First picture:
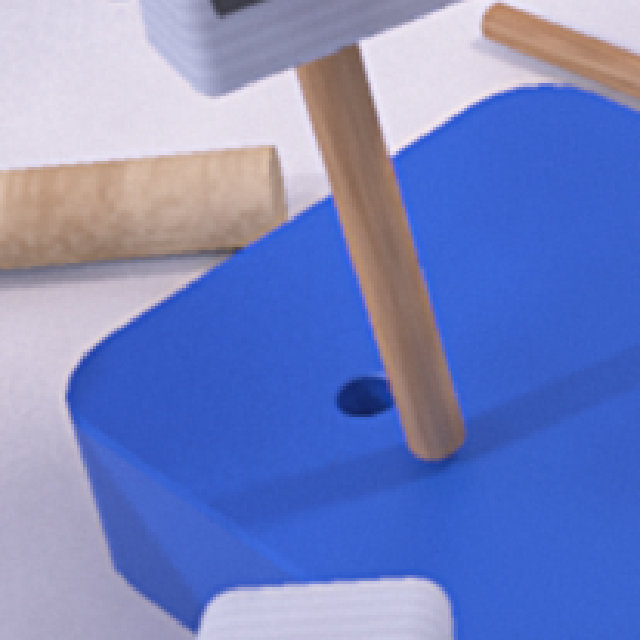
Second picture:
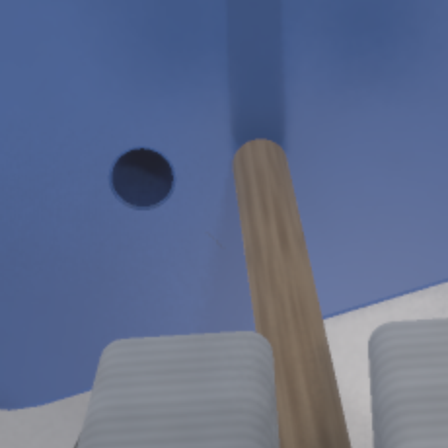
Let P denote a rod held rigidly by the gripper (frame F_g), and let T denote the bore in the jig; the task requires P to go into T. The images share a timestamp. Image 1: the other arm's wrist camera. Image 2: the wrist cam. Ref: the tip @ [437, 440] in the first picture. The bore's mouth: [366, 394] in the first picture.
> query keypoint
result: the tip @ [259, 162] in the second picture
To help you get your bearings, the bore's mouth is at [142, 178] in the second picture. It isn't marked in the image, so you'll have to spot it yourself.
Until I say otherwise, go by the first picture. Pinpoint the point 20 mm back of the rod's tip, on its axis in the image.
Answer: [388, 269]

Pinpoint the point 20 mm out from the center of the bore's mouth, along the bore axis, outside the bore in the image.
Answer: [331, 205]

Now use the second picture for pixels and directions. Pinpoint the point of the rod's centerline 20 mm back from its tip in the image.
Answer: [279, 268]

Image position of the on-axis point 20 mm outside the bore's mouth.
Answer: [120, 259]

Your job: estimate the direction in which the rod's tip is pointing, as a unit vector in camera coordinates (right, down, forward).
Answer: [-0.10, -0.37, 0.92]

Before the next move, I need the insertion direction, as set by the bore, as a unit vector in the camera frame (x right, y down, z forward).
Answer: [-0.02, -0.26, 0.96]

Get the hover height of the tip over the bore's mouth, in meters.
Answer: 0.001 m

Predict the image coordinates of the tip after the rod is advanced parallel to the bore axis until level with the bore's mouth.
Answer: [259, 157]

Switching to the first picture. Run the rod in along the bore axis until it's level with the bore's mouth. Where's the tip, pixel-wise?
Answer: [440, 454]

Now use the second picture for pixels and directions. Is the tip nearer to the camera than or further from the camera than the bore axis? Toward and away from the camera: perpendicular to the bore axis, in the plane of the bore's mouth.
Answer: nearer

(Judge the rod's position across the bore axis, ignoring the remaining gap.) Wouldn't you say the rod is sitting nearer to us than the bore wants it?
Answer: Yes

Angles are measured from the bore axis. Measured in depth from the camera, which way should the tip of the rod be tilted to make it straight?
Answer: Away from the camera

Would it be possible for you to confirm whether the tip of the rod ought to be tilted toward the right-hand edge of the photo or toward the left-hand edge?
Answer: It ought to be tilted toward the right-hand edge.

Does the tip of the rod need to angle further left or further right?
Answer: Further right
